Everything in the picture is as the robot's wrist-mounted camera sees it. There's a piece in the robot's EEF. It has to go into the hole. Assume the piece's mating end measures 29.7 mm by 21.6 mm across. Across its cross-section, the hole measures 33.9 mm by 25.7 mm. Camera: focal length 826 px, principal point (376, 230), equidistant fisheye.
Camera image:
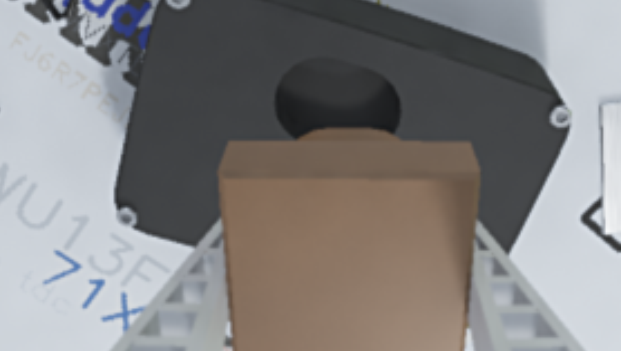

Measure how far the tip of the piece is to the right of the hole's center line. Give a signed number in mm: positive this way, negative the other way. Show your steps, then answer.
Tip at (349, 173), hole at (337, 107)
Gap along the axis ≈ 40.0 mm
Pushed straight in, it lands at (348, 101)
Its miss has a component of 10.5 px to the right
Scale that way ≈ 3.82 px/mm
Offset = 10.5 / 3.82 = 2.7 mm
Answer: 2.7

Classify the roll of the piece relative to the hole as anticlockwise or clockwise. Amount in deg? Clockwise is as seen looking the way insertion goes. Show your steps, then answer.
Across its tip, its midline runs from (287, 172) to (411, 173)
Matched to the hole, that would run from (290, 155) to (407, 190)
So it's rolled about 18° anticlockwise
Answer: 18° anticlockwise

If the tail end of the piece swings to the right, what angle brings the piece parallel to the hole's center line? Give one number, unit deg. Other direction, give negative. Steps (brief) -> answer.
Tip at (349, 173)
30 mm back along its center line: (348, 238)
If it were straight, that would be at (350, 248)
The difference has a component of 1.7 px to the left
At about 5.36 px/mm, that's 1.7 / 5.36 = 0.3 mm
Its tail end leans asin(0.3 / 30) = 1° that way, so its tip points to the right
Answer: 1

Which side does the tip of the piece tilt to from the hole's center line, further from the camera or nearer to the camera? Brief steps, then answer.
Tip at (349, 173)
30 mm back along its center line: (348, 238)
If it were straight, that would be at (350, 248)
The difference has a component of 10.0 px nearer to the camera
At about 4.51 px/mm, that's 10.0 / 4.51 = 2.2 mm
Its tail end leans asin(2.2 / 30) = 4° that way, so its tip points further from the camera
Answer: Further

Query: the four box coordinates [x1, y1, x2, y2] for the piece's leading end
[287, 131, 411, 212]

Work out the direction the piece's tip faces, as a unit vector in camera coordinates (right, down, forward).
[-0.03, -0.47, 0.88]
